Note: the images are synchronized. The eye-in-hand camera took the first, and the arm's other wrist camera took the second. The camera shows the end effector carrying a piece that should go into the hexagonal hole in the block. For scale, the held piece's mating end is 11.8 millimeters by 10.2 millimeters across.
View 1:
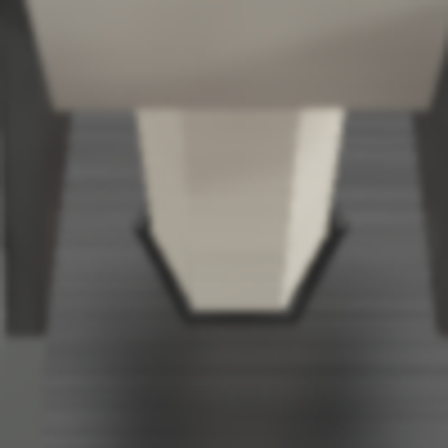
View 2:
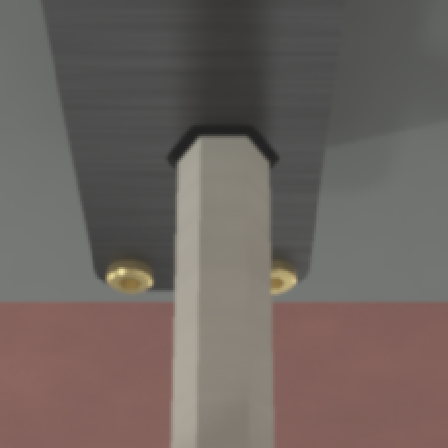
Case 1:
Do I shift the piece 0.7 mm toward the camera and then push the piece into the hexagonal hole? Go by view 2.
No. That move goes the wrong way. Shift the piece 0.7 mm away from the camera. Then slide it straight in.
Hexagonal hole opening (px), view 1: [240, 226]
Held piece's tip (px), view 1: [238, 233]
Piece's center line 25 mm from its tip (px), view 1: [239, 144]
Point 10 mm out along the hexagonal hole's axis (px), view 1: [240, 193]
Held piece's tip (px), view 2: [223, 162]
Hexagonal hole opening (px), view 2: [222, 158]
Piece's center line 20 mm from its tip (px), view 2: [223, 295]
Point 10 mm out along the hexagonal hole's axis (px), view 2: [222, 221]
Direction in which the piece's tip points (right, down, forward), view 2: [0.00, -0.92, 0.40]
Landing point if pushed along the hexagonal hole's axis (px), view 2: [223, 154]
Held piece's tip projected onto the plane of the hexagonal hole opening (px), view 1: [238, 237]
